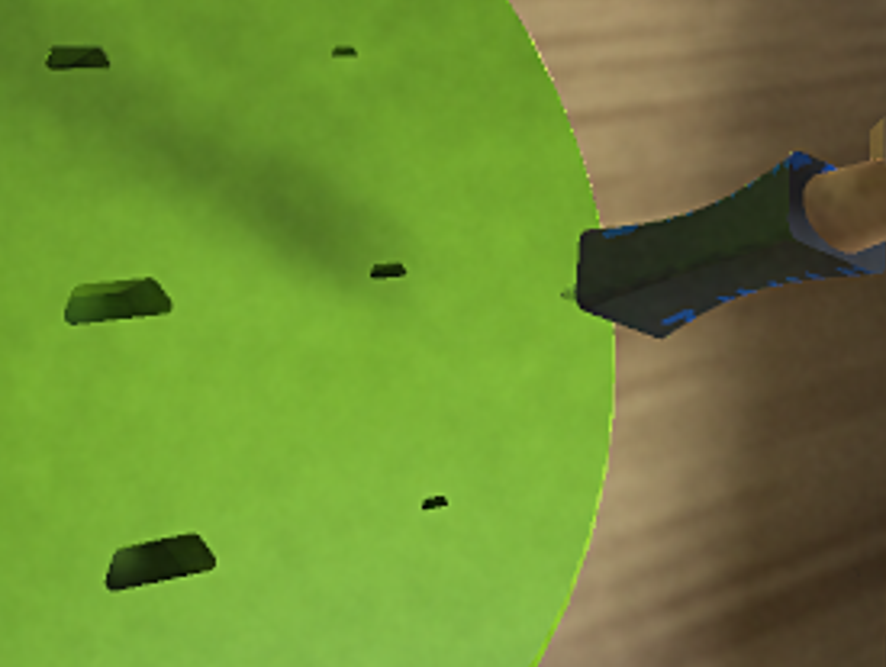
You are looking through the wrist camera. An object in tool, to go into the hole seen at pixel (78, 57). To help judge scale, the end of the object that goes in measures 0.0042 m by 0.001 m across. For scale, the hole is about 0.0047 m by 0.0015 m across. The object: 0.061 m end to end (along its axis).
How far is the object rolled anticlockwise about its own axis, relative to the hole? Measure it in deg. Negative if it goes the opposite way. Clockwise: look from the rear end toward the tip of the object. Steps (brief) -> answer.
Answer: Across its tip, its midline runs from (581, 305) to (582, 292)
Matched to the hole, that would run from (583, 305) to (580, 292)
So it's rolled about 22° clockwise
Answer: -22

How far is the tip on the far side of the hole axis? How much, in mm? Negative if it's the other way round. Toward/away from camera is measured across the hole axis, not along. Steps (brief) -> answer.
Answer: Tip at (581, 298), hole at (78, 57)
Gap along the axis ≈ 10.9 mm
Pushed straight in, it lands at (488, 330)
Its miss has a component of 257.2 px further from the camera
Scale that way ≈ 11.44 px/mm
Offset = 257.2 / 11.44 = 22.5 mm
Answer: 22.5

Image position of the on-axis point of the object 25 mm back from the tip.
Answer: (843, 211)

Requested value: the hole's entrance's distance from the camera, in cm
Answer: 13.4 cm
